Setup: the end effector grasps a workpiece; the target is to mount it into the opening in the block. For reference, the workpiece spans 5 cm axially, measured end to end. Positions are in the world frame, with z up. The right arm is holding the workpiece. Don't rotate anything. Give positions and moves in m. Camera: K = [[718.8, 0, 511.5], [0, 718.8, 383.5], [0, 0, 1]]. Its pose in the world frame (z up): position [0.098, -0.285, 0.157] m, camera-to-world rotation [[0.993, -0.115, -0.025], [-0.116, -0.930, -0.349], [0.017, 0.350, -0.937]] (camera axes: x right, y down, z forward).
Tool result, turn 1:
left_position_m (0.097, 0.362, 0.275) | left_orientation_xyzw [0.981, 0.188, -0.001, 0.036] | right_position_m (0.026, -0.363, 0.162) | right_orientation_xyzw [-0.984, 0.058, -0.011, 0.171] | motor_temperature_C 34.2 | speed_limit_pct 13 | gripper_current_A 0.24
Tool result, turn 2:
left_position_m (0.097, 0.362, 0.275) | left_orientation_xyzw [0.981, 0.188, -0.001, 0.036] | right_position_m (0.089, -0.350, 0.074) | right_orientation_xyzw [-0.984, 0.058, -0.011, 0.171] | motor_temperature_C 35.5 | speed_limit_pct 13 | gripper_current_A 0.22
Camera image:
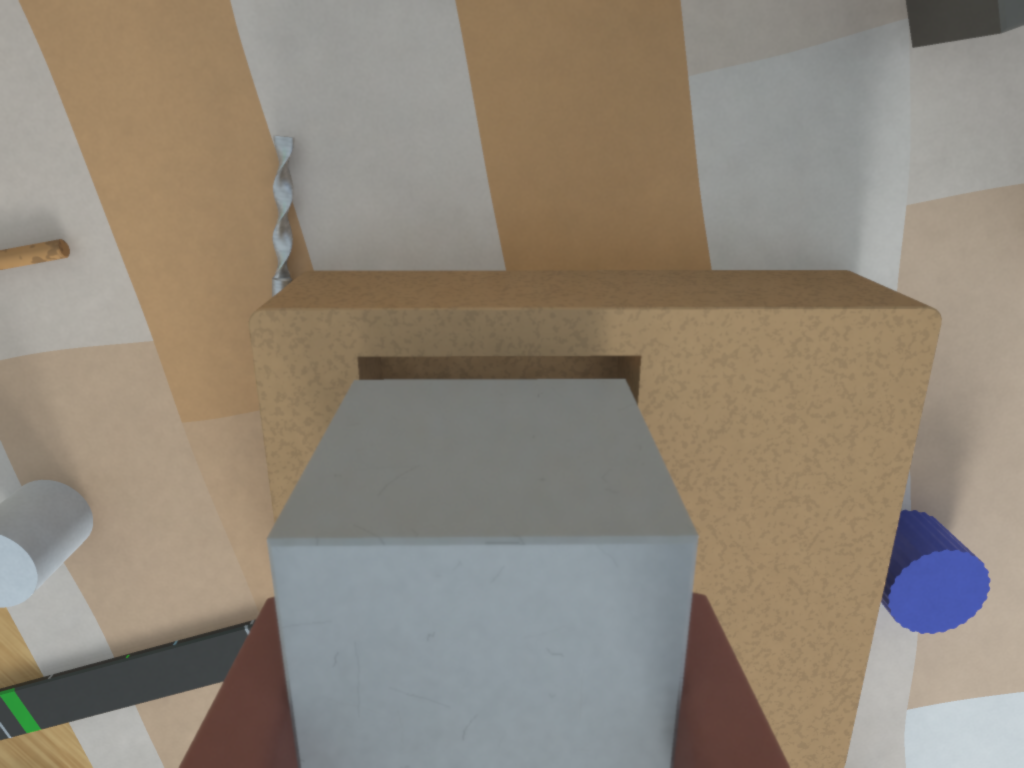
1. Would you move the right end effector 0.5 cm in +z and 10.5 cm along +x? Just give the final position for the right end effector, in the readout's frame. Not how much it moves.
(0.194, -0.350, 0.079)

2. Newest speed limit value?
13%
